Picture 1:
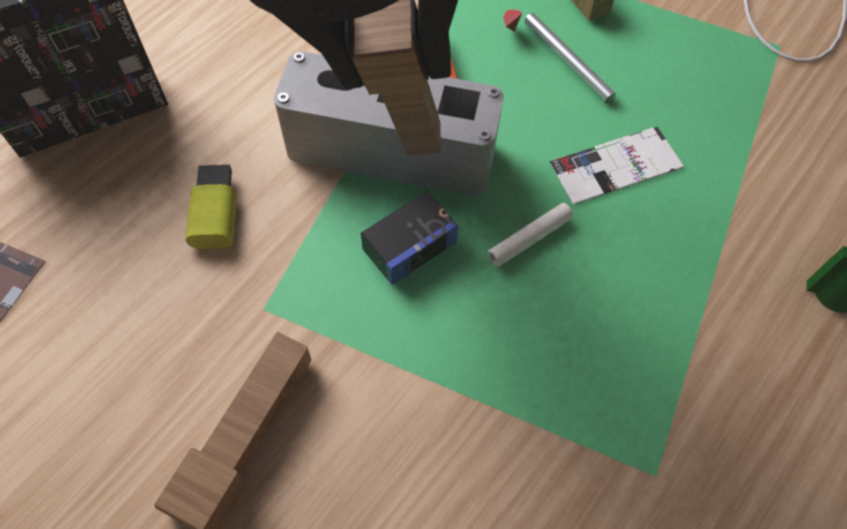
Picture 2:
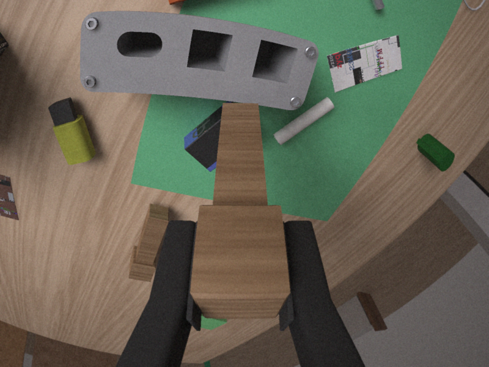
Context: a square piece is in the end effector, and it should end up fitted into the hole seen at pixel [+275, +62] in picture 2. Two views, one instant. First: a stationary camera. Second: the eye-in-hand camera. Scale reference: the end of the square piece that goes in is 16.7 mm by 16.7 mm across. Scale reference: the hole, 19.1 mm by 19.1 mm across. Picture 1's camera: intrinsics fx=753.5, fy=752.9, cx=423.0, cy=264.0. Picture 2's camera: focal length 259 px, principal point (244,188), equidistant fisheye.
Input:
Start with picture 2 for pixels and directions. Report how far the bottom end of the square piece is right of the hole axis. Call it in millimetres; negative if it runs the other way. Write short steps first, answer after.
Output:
Tip at (240,117), hole at (275,62)
Gap along the axis ≈ 4.5 mm
Pushed straight in, it lands at (238,113)
Its miss has a component of 35.4 px left
Scale that way ≈ 1.97 px/mm
Offset = 35.4 / 1.97 = 18.0 mm
=> -18.0
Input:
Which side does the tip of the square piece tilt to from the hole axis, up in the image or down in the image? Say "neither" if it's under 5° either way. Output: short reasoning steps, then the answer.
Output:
Tip at (240,117)
50 mm back along its center line: (240,194)
If it were straight, that would be at (268,175)
The difference has a component of 18.1 px down in the image
At about 2.26 px/mm, that's 18.1 / 2.26 = 8.0 mm
Its tail end leans asin(8.0 / 50) = 9° that way, so its tip points up in the image
=> Up
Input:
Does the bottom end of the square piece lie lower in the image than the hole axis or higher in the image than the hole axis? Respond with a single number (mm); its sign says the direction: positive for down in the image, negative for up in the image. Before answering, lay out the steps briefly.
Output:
Tip at (240,117), hole at (275,62)
Gap along the axis ≈ 4.5 mm
Pushed straight in, it lands at (238,113)
Its miss has a component of 49.9 px down in the image
Scale that way ≈ 1.89 px/mm
Offset = 49.9 / 1.89 = 26.4 mm
=> 26.4
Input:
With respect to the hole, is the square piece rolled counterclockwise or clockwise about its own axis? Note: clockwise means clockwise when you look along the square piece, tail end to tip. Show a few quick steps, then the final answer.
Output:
Across its tip, its midline runs from (224,117) to (256,117)
Matched to the hole, that would run from (224,114) to (255,120)
So it's rolled about 13° counterclockwise
=> Counterclockwise
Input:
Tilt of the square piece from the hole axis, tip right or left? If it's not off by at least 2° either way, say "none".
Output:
Right
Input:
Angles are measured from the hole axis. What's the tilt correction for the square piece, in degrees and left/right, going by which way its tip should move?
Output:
11° left
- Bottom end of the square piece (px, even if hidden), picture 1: (424,139)
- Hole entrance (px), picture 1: (459,102)
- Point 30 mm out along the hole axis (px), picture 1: (462,61)
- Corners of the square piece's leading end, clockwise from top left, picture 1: (408,126), (439,123), (440,152), (408,155)
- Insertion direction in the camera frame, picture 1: [-0.02, 0.46, 0.89]
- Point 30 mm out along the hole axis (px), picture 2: (298,78)
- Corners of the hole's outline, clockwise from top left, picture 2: (261,39), (297,48), (287,83), (251,77)
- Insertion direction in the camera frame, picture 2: [-0.20, -0.62, 0.76]
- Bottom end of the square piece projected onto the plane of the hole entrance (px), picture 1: (423,144)
